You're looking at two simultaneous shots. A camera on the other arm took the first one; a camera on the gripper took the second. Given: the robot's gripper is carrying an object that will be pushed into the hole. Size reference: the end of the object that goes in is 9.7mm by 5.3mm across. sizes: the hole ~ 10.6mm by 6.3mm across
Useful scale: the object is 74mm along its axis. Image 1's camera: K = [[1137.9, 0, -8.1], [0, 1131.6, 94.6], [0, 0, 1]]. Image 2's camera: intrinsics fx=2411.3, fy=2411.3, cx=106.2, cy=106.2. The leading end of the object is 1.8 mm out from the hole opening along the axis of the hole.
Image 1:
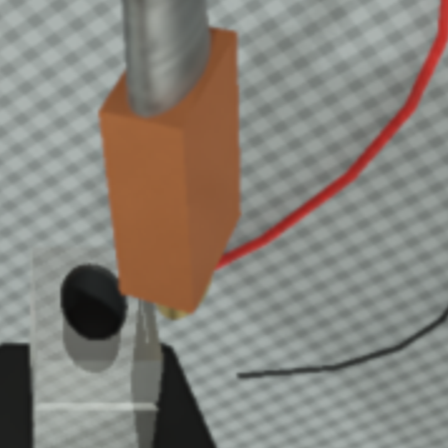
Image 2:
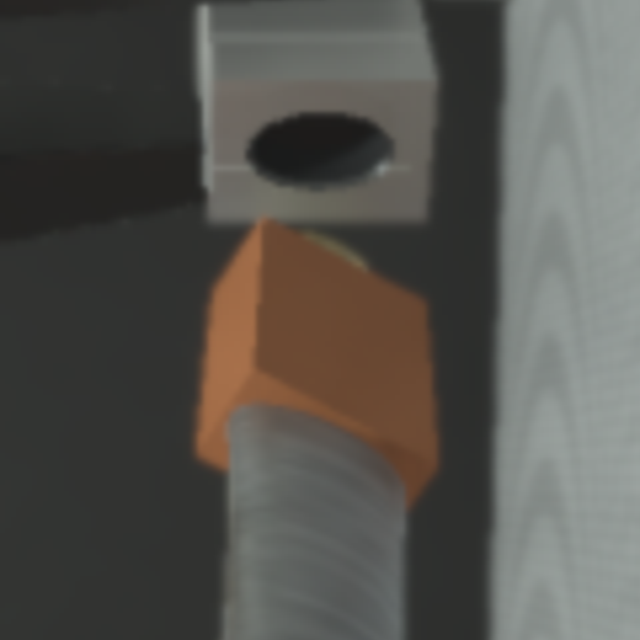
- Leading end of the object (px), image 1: (184, 287)
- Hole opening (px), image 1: (93, 300)
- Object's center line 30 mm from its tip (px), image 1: (169, 67)
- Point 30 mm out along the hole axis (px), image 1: (110, 66)
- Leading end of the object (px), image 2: (319, 267)
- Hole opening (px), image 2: (320, 151)
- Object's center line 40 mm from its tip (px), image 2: (315, 542)
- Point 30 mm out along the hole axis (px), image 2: (353, 389)
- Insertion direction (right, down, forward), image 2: [0.00, -0.51, 0.86]
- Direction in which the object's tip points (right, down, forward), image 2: [0.09, -0.37, 0.92]
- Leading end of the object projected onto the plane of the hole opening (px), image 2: (317, 254)
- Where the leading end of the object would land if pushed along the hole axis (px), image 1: (183, 299)
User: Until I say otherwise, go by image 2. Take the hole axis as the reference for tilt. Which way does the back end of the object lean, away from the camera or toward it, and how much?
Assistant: Toward the camera, 9 degrees.
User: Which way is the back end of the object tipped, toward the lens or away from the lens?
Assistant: Toward the lens
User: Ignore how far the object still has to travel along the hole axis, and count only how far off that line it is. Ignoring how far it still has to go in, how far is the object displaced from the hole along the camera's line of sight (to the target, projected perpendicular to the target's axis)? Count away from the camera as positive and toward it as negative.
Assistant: +9 mm
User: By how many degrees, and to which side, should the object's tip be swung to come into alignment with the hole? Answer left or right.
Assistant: 3 degrees, left
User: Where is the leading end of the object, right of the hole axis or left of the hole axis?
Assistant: Left
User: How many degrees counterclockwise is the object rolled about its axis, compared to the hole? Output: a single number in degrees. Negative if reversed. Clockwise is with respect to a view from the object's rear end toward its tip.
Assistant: -28
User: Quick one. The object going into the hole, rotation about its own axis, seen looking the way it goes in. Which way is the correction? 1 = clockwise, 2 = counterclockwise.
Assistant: 2
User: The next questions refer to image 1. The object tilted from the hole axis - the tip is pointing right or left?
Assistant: Right
